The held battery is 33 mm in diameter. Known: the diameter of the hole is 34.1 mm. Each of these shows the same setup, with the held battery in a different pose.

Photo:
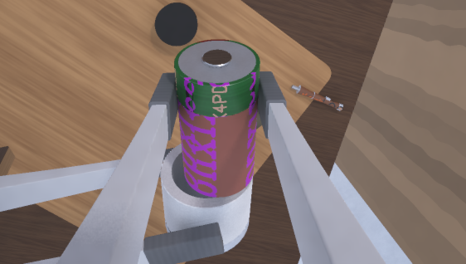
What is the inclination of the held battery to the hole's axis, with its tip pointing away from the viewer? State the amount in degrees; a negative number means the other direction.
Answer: 1

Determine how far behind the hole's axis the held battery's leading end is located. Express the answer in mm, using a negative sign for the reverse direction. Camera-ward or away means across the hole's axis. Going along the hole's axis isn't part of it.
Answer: -2.0

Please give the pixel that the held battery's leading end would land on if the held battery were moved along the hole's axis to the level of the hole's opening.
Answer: (218, 171)

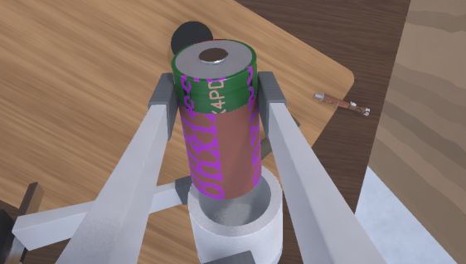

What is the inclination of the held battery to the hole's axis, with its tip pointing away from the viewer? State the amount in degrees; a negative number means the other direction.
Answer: 0

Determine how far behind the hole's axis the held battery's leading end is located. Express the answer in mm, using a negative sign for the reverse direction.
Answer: 5.2

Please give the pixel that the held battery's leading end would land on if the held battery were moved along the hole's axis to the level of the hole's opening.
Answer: (228, 185)

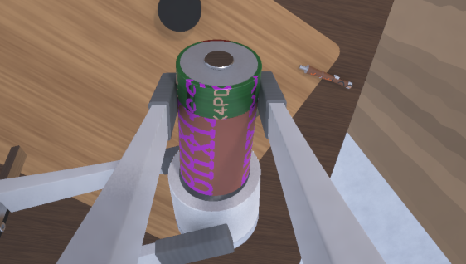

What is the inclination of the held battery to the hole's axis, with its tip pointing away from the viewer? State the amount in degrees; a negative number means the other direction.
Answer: -1

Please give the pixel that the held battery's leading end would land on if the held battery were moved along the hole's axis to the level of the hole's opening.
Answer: (215, 169)

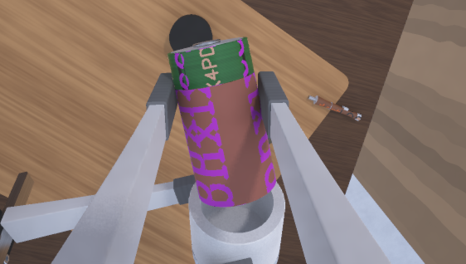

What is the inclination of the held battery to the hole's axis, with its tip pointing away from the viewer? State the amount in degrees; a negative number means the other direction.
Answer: -25

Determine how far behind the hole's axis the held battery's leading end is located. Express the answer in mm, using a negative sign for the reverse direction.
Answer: -7.7

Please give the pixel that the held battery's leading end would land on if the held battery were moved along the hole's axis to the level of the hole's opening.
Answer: (236, 213)
